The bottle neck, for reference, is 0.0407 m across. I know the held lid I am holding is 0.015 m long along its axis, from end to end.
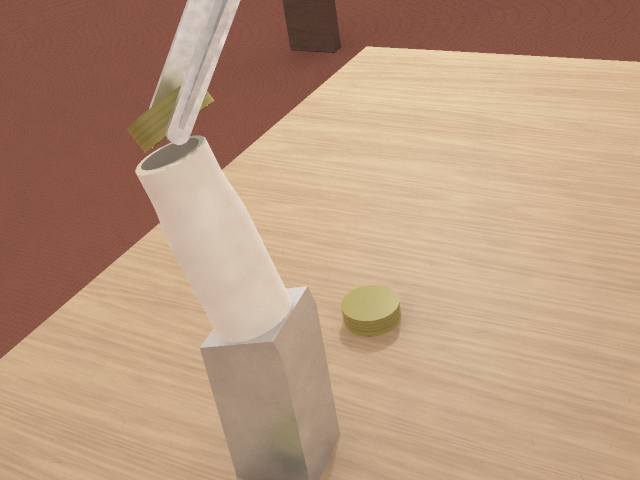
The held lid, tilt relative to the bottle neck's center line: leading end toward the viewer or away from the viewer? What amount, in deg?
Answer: 15° toward
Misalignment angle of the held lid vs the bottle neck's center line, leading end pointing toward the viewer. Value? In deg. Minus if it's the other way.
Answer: 15
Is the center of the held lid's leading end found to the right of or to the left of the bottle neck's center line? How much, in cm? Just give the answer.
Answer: 1.10 cm right
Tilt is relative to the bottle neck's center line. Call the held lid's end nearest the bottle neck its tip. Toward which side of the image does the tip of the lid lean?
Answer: Right
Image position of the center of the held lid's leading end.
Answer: (179,126)
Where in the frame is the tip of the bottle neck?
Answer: (169,153)
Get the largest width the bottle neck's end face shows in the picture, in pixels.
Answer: 75
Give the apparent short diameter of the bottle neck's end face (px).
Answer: 20
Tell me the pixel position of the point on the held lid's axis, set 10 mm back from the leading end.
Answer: (167,111)
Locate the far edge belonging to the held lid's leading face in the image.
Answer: (181,126)
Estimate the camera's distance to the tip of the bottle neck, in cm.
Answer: 45.4 cm
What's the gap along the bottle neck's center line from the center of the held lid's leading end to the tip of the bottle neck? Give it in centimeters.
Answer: 1.08 cm
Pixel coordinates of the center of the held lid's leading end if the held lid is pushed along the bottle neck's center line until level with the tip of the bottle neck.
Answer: (189,145)
